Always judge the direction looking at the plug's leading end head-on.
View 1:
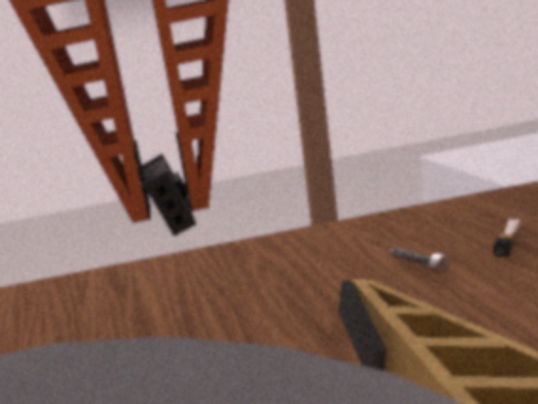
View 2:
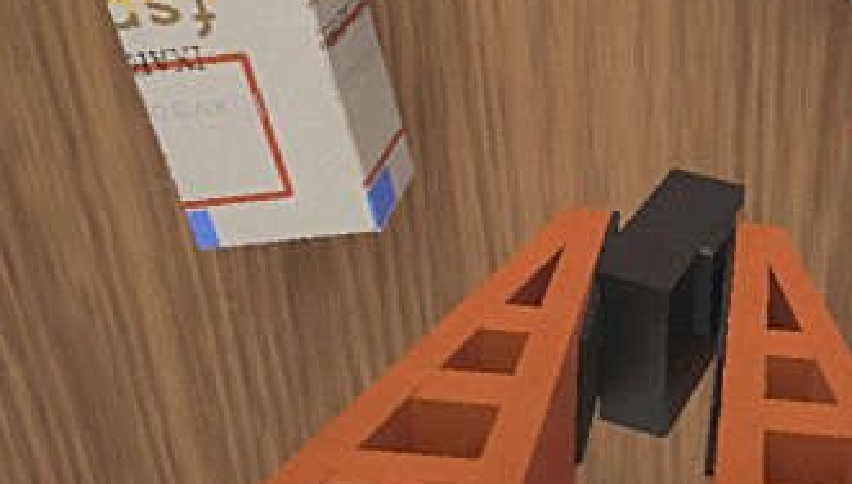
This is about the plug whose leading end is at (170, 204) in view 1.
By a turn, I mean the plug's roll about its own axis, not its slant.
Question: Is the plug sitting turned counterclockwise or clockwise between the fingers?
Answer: Counterclockwise
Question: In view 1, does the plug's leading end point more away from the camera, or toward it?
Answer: Toward
